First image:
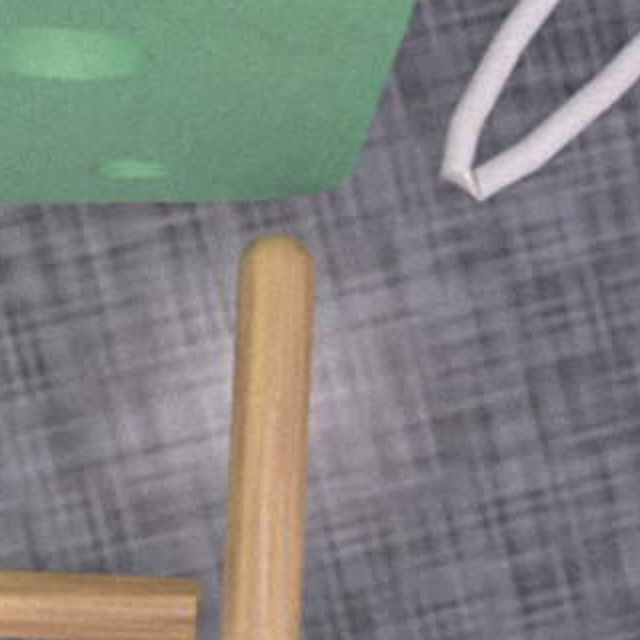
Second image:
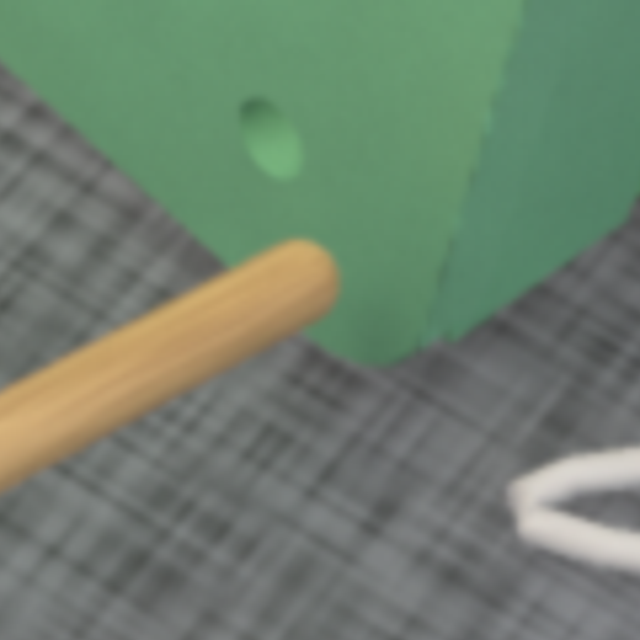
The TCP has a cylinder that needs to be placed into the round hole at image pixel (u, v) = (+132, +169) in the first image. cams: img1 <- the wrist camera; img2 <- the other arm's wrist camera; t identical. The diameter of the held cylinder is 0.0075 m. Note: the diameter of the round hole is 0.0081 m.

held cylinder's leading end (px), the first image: [278, 234]
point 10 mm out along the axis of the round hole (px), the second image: [188, 192]

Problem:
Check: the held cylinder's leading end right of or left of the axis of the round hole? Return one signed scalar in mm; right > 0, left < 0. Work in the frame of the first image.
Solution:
+13.9

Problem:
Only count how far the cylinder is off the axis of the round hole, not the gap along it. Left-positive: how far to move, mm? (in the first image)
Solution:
13.9 mm

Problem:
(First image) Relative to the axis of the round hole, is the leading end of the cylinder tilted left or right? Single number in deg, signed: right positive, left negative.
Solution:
+3.8

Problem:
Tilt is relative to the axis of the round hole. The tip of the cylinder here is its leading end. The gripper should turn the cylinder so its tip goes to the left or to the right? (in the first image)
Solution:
So the tip goes to the left.
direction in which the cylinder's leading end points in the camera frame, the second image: [0.81, -0.46, 0.36]
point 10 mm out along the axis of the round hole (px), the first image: [133, 274]
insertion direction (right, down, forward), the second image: [0.77, -0.55, 0.32]
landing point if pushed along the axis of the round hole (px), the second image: [379, 231]
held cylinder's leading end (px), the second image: [327, 266]
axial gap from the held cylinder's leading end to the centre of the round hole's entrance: 6.4 mm
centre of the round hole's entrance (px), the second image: [270, 138]
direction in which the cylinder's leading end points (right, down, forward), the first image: [0.04, -1.00, 0.07]
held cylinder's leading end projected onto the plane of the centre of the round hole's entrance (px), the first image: [277, 168]
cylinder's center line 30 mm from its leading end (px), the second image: [60, 410]

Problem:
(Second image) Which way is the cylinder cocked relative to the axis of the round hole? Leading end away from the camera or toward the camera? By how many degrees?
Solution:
away, 2.0°

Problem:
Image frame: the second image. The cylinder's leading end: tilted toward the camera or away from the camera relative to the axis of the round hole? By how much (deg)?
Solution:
away, 2.0°
